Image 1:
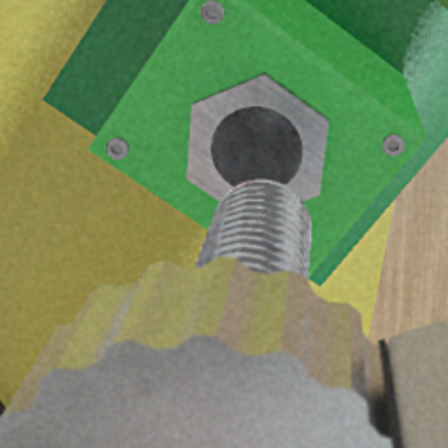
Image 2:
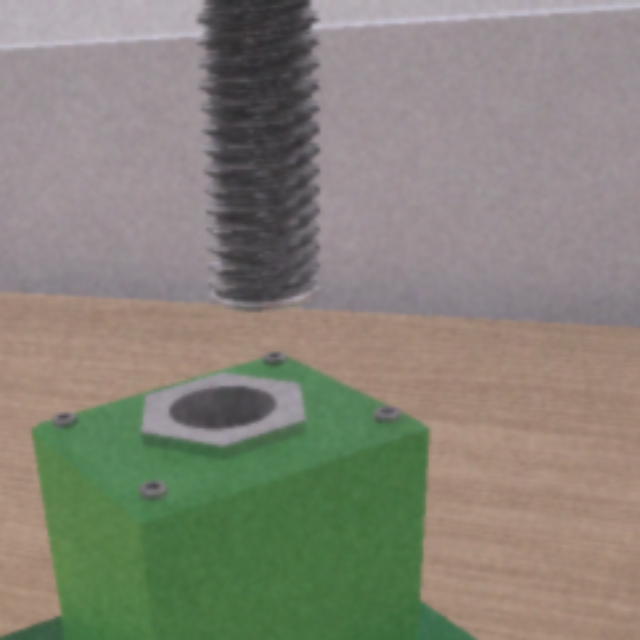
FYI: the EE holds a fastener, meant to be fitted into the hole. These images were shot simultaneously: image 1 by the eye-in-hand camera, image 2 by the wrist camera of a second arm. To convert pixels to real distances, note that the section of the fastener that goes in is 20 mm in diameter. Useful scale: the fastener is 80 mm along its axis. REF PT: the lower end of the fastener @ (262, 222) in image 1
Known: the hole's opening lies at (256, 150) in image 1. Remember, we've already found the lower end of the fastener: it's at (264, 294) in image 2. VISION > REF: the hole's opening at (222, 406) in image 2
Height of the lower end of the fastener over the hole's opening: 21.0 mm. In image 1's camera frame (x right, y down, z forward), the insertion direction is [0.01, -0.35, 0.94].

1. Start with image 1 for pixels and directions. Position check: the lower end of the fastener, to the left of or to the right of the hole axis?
Right

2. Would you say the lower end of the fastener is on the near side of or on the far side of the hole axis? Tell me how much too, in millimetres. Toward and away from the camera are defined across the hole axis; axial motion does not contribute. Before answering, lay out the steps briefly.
Image 1: tip at (262, 222), hole at (256, 150)
Image 2: tip at (264, 294), hole at (222, 406)
Let g be the gap along the axis, d the offset away from image 1's camera, and s the offset to the right in image 1
s ≈ 4.8 mm
In image 1 it looks 13.6 mm out along the axis: 0.33 g + 0.94 d - 0.04 s = 13.6
In image 2 it looks 19.1 mm out along the axis: 0.92 g - 0.24 d + 0.31 s = 19.1
Solving: g = 21.0 mm, d = 7.3 mm
Answer: 7.3 mm to the far side

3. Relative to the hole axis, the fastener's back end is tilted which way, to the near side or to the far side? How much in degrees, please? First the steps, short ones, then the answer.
If it were straight, the fastener would be seen about 24° from end-on
It's seen about 25° from end-on
Its back end leans 25 - 24 = 1° to the far side, so its tip points to the near side
Answer: 1° to the far side
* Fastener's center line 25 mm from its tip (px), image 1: (250, 282)
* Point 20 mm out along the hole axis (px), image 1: (247, 183)
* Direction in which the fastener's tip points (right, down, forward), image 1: [0.01, -0.35, 0.94]
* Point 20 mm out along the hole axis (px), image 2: (216, 303)
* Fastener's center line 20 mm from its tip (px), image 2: (261, 176)
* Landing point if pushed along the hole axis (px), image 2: (268, 404)
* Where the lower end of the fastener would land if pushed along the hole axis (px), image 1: (270, 185)

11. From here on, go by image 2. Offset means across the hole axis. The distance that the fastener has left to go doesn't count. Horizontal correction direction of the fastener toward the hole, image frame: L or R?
L

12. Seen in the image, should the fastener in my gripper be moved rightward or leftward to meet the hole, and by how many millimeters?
Leftward, 8.7 mm

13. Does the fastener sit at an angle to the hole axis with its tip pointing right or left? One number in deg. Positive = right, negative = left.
0
